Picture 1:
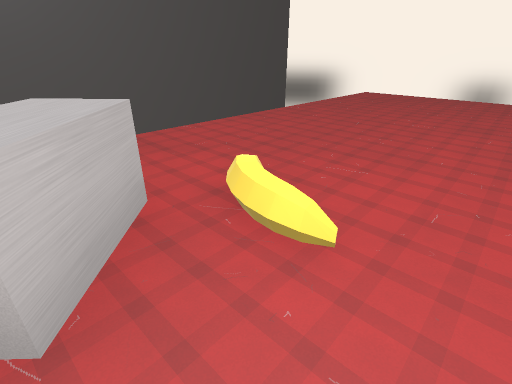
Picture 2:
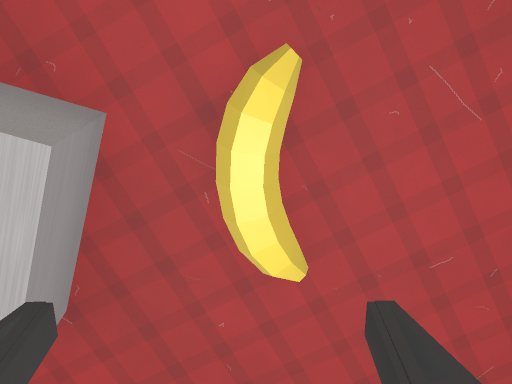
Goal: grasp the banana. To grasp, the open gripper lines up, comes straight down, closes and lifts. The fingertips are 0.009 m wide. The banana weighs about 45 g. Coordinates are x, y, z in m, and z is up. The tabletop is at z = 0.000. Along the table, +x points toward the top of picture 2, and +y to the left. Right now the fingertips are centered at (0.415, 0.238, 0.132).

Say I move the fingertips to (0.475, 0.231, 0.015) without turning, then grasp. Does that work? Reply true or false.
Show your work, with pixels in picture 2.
Open fingertips: (162, 30) and (331, 30)
Their height above the table: 0.015 m
Way in: clear.
Between the pads: nothing. They close 0.009 m to the side of it.
Answer: false

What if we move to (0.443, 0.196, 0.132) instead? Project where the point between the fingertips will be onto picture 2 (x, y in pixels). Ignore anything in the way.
(414, 202)

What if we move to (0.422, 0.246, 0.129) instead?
(176, 287)

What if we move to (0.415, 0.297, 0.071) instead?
(53, 217)

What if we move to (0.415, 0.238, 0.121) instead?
(214, 293)
